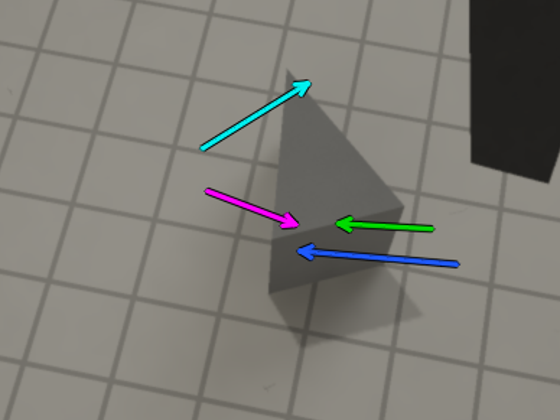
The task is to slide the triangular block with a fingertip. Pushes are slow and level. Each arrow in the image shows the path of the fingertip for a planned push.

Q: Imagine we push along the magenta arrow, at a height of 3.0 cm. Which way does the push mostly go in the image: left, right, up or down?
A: right

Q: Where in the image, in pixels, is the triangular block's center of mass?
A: (315, 202)

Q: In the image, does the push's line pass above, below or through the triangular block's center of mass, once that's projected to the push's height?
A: Below it

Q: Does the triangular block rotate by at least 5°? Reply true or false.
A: true
